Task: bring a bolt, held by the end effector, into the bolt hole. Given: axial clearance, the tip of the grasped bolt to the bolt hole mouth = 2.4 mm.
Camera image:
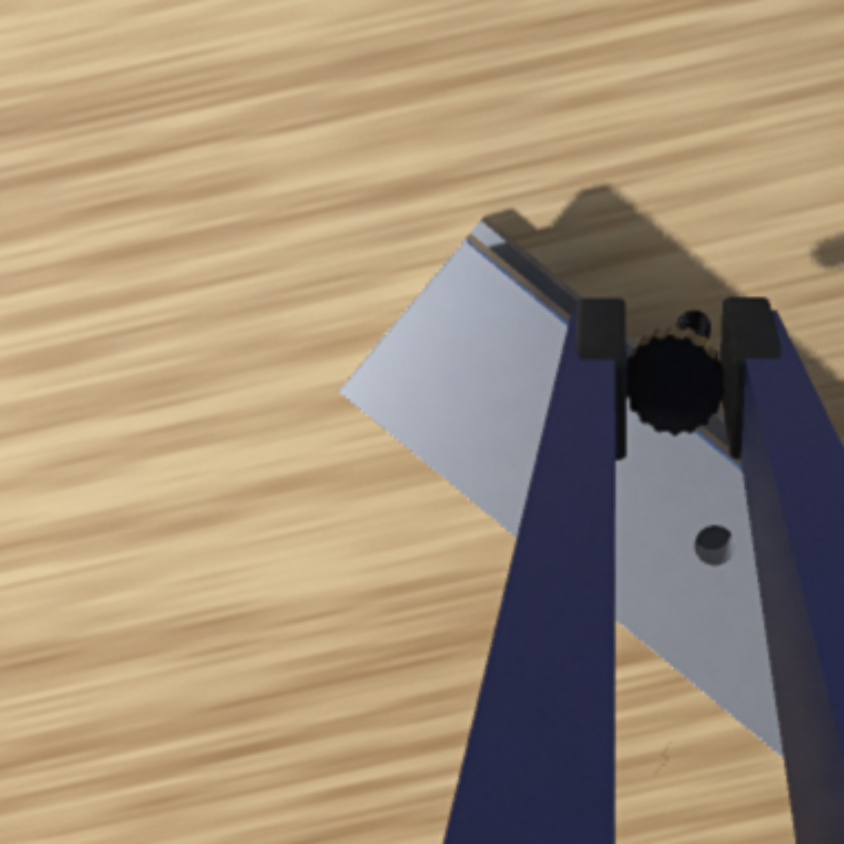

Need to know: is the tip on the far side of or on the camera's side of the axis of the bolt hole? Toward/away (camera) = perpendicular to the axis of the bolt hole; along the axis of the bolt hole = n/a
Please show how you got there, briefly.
Tip at (694, 325), bolt hole at (714, 545)
Gap along the axis ≈ 2.4 mm
Pushed straight in, it lands at (693, 321)
Its miss has a component of 223.1 px towards the camera
Scale that way ≈ 5.71 px/mm
Offset = 223.1 / 5.71 = 39.1 mm
Final answer: Camera's side

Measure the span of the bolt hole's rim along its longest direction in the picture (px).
41 px

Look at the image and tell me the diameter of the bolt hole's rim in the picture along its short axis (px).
40 px

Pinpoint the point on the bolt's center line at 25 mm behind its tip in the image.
(676, 375)

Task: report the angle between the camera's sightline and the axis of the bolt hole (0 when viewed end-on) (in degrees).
28°

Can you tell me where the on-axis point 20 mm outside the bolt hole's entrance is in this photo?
(728, 613)

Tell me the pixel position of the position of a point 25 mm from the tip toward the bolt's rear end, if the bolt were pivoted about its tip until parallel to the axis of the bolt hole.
(708, 376)
